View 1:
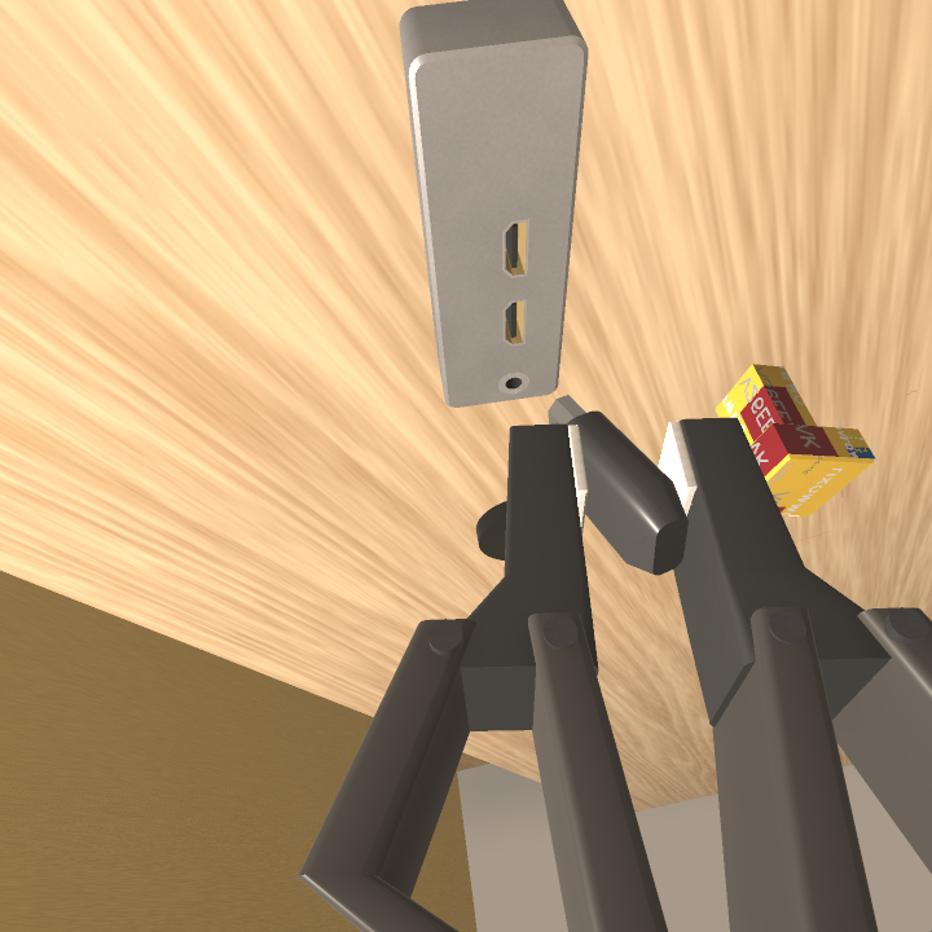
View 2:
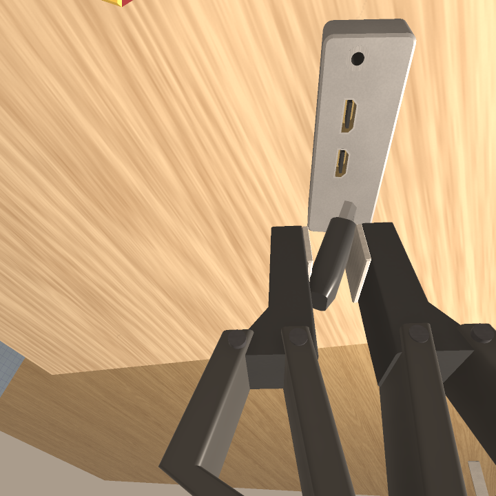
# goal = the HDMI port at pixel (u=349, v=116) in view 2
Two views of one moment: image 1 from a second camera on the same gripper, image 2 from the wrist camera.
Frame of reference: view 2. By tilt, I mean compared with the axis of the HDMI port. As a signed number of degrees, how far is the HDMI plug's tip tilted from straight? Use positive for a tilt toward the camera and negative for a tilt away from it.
+10°
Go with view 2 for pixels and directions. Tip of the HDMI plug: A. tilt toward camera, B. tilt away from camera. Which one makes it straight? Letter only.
B
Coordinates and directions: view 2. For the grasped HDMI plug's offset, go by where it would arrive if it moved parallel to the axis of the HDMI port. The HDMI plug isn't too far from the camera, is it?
Yes, it is.
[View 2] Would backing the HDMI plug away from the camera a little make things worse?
Yes
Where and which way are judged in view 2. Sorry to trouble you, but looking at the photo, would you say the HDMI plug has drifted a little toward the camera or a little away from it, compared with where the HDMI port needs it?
away
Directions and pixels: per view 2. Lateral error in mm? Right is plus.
-3.6 mm
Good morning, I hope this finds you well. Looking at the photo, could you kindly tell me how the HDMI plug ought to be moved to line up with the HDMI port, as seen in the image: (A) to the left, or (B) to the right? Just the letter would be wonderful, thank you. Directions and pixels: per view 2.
B
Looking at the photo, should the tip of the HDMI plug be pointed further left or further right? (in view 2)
It should be pointed further left.
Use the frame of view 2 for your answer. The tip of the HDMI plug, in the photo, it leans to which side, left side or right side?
right
